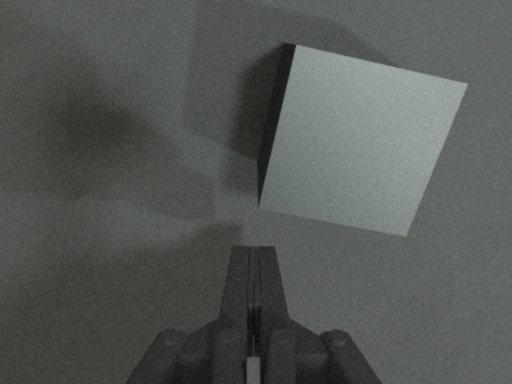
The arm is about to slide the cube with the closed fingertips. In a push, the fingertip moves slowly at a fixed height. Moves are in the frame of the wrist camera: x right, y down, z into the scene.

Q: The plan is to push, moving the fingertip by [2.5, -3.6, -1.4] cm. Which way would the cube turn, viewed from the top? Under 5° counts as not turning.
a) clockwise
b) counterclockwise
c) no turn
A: c

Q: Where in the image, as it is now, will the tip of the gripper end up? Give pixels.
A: [321, 179]

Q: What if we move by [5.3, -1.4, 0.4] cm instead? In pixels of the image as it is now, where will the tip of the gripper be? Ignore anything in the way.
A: [382, 234]

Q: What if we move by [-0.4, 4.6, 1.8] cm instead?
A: [244, 363]

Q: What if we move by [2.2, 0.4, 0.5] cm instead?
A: [305, 276]
